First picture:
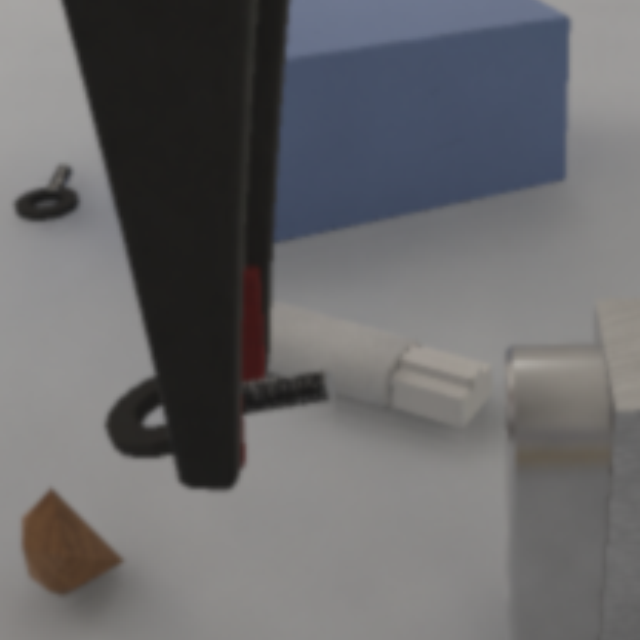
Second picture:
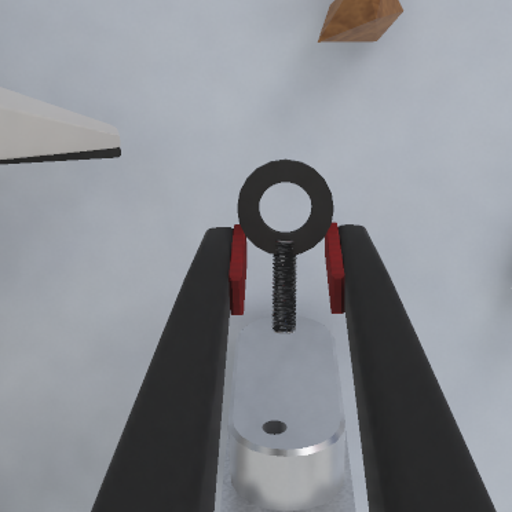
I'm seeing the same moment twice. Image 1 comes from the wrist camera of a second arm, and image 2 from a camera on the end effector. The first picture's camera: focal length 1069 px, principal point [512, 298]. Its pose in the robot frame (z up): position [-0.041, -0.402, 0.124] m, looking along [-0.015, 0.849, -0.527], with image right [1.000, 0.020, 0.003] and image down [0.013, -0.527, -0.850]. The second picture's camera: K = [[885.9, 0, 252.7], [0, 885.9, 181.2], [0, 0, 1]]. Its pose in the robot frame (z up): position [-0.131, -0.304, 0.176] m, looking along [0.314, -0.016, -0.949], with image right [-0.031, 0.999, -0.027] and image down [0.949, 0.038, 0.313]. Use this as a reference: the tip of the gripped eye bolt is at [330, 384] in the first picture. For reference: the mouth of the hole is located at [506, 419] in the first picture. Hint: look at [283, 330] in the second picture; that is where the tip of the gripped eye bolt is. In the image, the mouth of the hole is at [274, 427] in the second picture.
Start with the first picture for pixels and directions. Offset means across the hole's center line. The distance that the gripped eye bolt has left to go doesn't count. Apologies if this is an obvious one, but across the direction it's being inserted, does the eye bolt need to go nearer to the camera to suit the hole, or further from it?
further
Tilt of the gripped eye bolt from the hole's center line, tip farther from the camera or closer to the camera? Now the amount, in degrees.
closer, 7.9°
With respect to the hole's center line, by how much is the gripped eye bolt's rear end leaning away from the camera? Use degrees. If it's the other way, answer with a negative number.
7.9
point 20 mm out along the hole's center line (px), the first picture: [339, 422]
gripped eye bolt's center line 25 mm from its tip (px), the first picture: [131, 417]
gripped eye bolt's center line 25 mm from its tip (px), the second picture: [285, 175]
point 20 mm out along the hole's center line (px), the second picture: [272, 322]
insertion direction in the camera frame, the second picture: [0.02, 0.95, 0.31]
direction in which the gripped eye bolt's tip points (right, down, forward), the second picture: [-0.01, 0.99, 0.12]
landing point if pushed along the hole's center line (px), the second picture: [285, 442]
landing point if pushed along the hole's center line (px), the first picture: [506, 381]
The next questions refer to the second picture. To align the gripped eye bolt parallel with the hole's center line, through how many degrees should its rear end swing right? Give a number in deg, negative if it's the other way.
-1.4
